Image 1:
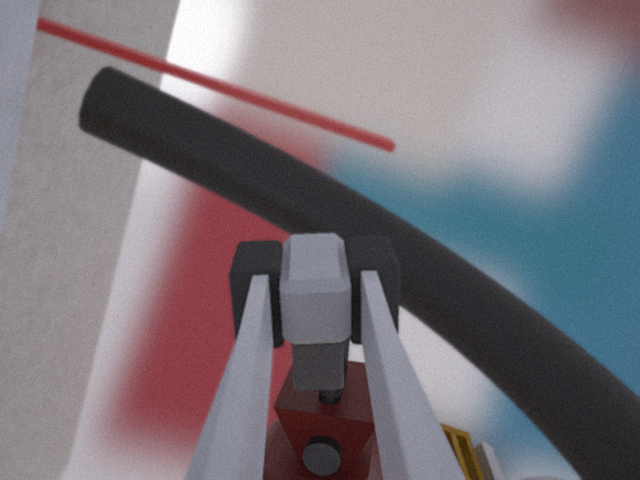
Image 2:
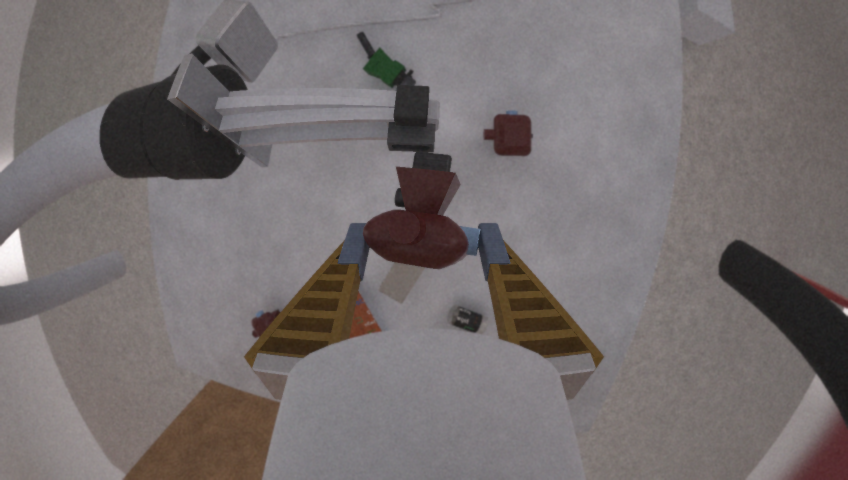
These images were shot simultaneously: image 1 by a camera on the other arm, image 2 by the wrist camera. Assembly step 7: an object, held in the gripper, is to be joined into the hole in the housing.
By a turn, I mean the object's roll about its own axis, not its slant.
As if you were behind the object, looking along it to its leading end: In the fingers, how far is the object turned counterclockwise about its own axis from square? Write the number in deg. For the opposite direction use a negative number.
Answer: 12
